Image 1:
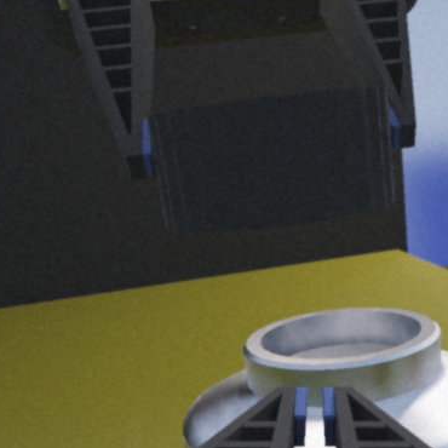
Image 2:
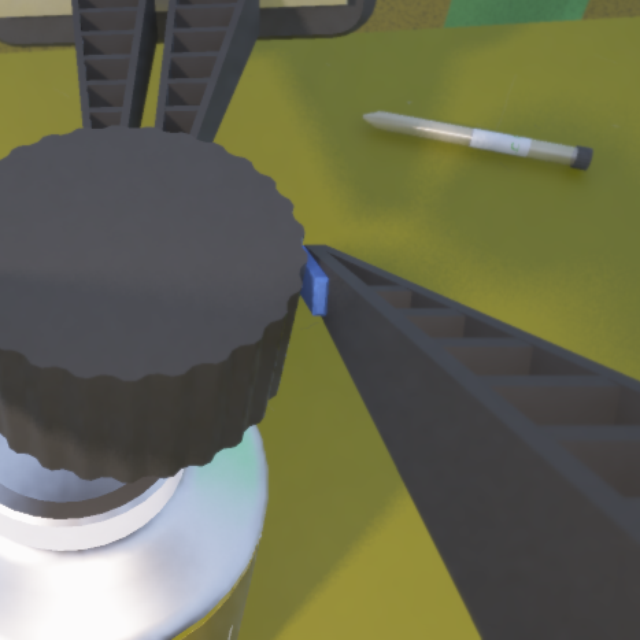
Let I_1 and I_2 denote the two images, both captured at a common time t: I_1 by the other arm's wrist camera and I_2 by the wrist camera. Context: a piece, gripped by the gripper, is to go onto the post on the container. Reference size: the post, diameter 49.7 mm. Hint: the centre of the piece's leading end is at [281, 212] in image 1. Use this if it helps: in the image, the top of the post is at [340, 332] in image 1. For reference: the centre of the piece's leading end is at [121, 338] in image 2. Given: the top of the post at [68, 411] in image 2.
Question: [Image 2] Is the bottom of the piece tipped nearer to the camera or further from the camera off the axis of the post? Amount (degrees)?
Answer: Further, 1°
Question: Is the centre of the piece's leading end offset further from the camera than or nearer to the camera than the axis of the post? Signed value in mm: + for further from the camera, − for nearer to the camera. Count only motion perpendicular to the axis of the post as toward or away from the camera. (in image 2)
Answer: -7.1
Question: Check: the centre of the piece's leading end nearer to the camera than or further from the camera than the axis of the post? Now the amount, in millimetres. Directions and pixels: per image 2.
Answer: Nearer, 7.1 mm
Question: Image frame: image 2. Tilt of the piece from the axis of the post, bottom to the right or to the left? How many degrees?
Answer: 0°
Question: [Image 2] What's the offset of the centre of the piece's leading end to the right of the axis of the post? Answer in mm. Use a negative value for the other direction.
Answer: 10.5
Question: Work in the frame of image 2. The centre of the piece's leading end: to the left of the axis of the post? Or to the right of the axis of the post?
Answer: Right
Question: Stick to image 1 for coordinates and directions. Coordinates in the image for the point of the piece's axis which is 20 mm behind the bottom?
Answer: [270, 125]
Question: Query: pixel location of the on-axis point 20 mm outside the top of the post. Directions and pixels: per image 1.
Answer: [332, 253]
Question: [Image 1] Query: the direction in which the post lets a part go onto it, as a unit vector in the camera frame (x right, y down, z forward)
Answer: [0.10, 0.93, 0.35]
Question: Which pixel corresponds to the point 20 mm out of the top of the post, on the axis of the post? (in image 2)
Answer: [63, 348]
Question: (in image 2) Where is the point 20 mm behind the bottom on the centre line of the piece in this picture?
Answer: [122, 256]
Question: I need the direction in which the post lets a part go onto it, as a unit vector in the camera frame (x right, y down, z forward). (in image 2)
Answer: [0.00, 0.73, 0.68]
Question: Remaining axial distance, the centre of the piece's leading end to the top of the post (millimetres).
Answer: 30.4 mm
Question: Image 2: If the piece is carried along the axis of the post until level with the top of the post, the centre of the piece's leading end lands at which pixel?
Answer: [121, 438]
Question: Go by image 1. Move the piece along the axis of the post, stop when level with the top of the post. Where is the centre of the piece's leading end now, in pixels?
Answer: [295, 331]
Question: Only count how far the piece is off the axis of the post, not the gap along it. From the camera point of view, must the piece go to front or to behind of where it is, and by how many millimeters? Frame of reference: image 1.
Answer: To front, 5.4 mm
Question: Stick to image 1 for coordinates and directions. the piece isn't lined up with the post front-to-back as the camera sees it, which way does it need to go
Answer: forward, toward the camera
